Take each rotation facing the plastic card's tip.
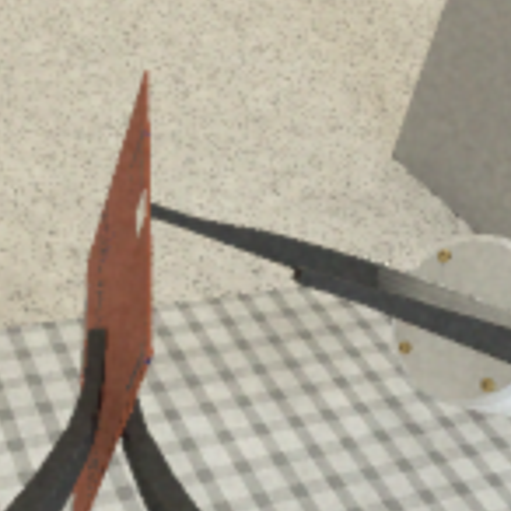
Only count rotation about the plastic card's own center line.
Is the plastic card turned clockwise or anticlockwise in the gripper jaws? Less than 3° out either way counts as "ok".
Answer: Anticlockwise
